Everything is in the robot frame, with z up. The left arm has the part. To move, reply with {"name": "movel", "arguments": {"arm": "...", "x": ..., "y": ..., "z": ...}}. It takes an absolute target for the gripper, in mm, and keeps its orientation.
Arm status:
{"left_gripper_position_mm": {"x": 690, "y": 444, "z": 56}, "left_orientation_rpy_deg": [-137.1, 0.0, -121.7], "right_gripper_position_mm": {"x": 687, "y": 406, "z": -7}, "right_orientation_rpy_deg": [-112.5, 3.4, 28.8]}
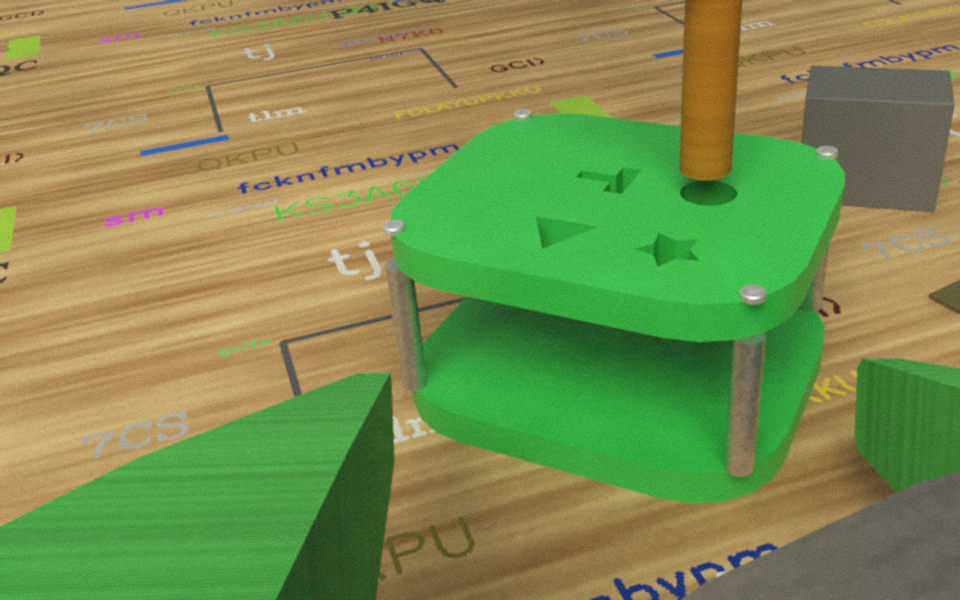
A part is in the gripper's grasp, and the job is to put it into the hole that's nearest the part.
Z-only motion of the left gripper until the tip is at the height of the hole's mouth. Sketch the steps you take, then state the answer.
Now at {"x": 690, "y": 444, "z": 56}
Move by {"x": 0, "y": 0, "z": -5}
x: 690 + 0 = 690
y: 444 + 0 = 444
z: 56 - 5 = 51
Answer: {"name": "movel", "arguments": {"arm": "left", "x": 690, "y": 444, "z": 51}}

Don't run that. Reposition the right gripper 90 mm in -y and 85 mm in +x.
{"name": "movel", "arguments": {"arm": "right", "x": 772, "y": 316, "z": -7}}
